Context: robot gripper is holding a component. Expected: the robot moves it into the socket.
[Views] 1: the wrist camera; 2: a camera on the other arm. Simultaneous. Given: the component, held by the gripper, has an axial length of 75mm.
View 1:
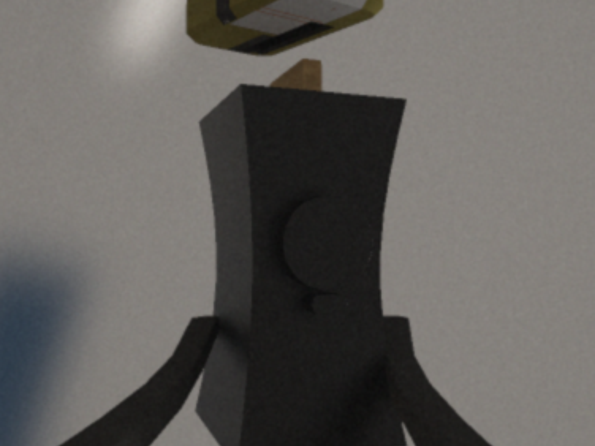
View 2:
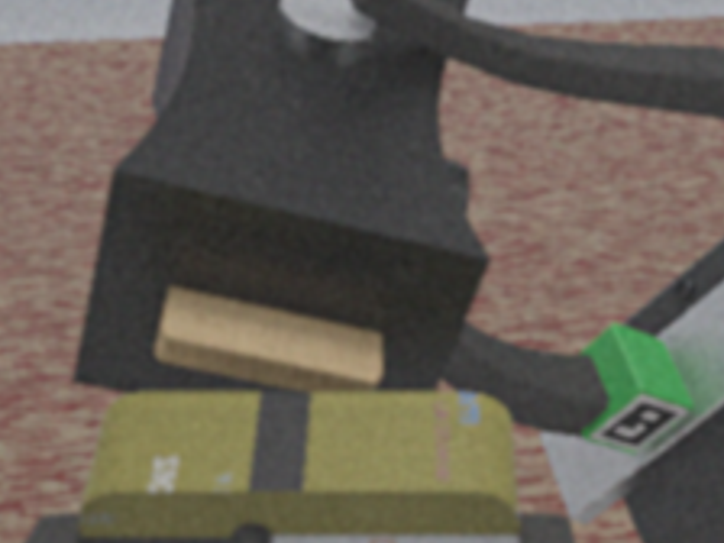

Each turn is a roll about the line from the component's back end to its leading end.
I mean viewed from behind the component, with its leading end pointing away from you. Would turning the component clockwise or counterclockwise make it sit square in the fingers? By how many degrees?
22° counterclockwise

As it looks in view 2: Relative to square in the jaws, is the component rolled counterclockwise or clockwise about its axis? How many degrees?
22° counterclockwise

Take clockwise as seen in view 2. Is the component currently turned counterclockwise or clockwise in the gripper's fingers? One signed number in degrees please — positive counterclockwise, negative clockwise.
+22
